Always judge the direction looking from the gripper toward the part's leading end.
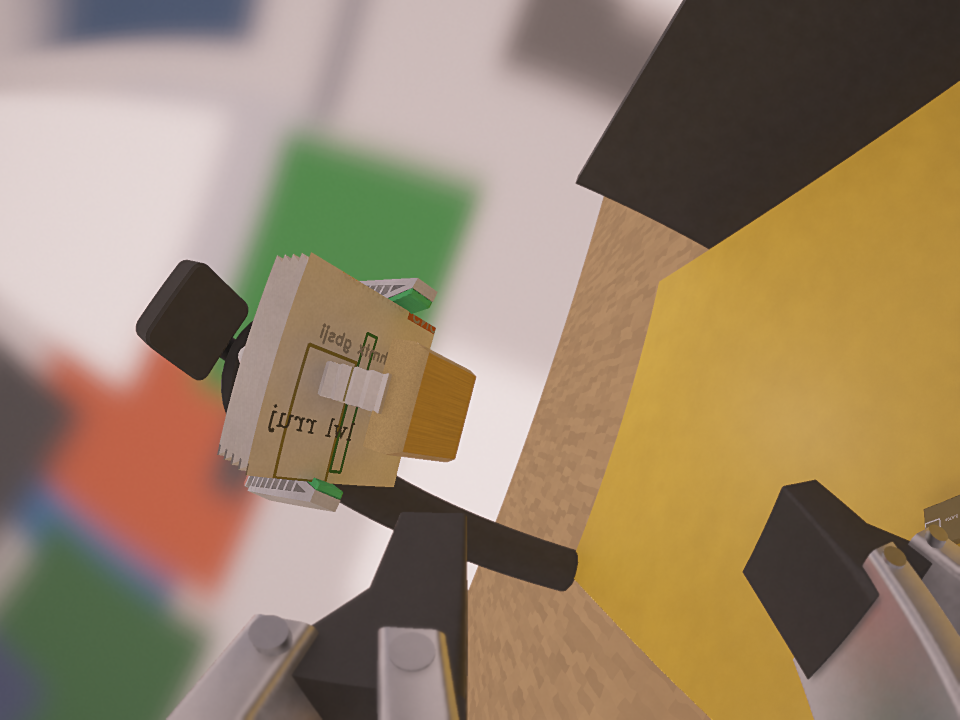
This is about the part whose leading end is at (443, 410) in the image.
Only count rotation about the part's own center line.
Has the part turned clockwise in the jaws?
Yes
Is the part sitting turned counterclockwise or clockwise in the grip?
Clockwise
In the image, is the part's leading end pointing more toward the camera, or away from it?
Toward
